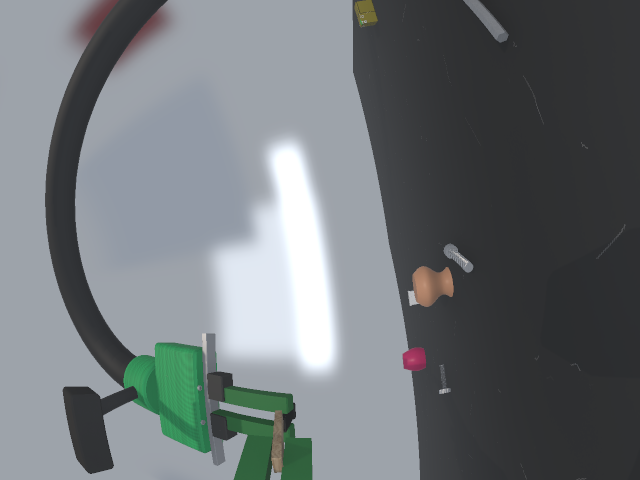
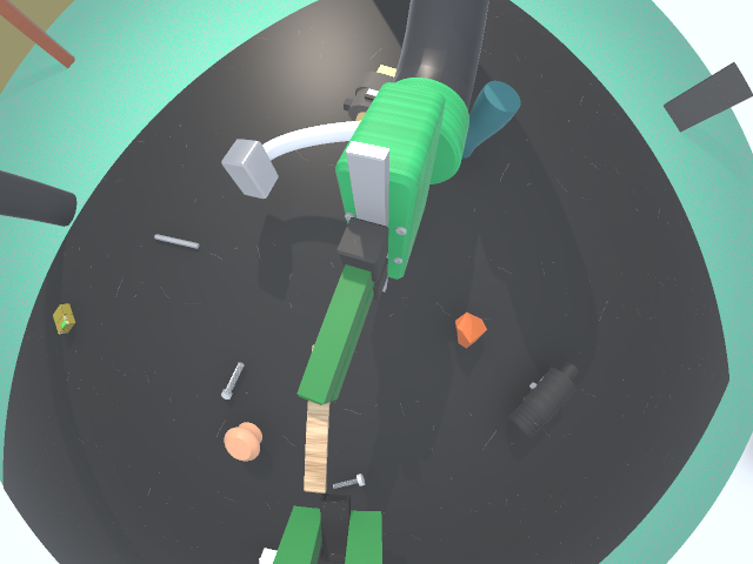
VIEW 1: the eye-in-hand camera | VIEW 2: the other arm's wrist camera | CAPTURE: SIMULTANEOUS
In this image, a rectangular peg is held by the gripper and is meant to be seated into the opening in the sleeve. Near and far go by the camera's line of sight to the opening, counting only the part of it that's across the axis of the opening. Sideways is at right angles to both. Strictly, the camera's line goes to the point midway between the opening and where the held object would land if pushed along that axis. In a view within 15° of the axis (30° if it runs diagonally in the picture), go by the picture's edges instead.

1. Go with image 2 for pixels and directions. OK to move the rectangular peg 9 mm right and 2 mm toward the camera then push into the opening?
Not yet. Swing the rectangular peg's back end 4° left and 11° toward the camera, pivoting on its tip. Roll it 4° clockwise, as seen from its back end. Then make that move, and push it straight in.

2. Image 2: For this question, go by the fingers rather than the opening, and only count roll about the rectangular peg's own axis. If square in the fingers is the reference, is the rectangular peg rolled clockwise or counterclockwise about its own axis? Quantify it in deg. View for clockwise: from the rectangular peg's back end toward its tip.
5° counterclockwise
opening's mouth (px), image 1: [280, 425]
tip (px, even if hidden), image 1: [279, 415]
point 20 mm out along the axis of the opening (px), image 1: [273, 435]
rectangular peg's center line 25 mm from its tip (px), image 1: [278, 430]
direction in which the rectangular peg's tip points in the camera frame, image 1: [-0.14, 0.30, 0.94]
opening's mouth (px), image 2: [335, 498]
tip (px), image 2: [315, 491]
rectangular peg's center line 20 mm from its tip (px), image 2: [316, 450]
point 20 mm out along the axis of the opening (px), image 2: [333, 459]
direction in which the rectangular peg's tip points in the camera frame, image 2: [-0.03, 0.91, -0.42]
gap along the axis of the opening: 3 mm
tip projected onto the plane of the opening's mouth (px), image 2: [315, 496]
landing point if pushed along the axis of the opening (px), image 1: [280, 414]
